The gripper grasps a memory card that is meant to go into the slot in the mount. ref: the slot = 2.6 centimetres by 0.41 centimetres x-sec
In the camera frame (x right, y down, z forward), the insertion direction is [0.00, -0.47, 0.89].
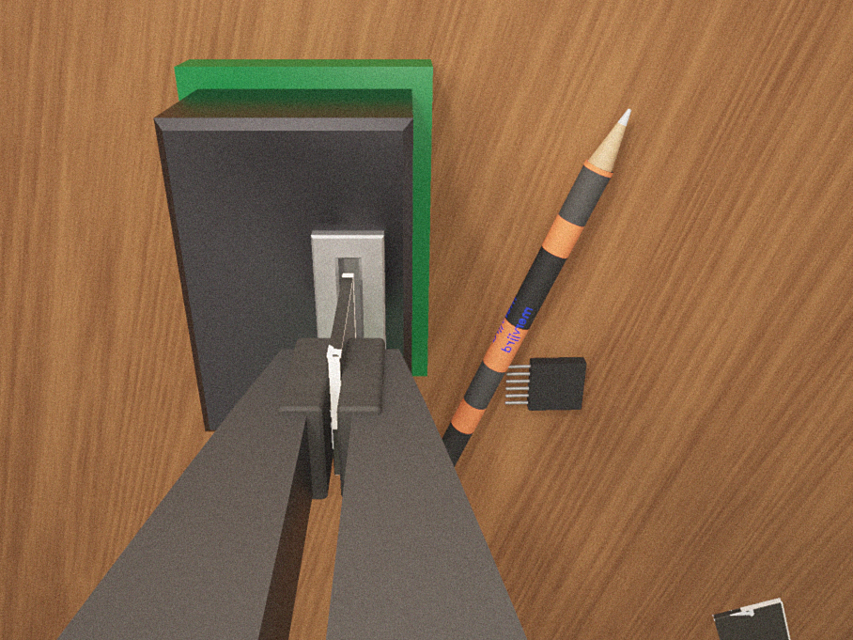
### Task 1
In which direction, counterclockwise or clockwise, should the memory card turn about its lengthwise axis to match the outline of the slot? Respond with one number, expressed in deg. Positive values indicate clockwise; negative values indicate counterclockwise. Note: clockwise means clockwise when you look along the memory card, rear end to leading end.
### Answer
0
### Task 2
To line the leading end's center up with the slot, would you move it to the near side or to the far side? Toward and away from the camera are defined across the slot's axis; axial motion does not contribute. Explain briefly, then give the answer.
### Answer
Leading end at (350, 326), slot at (350, 318)
Gap along the axis ≈ 0.2 mm
Pushed straight in, it lands at (350, 326)
Its miss has a component of 7.1 px to the far side
Scale that way ≈ 4.29 px/mm
Offset = 7.1 / 4.29 = 1.7 mm
So: Near side
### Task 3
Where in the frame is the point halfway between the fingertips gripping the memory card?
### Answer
(342, 380)
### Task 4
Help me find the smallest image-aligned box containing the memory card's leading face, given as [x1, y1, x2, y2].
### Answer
[343, 272, 357, 375]
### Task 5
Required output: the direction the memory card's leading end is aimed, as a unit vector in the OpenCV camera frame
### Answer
[0.00, -0.47, 0.89]
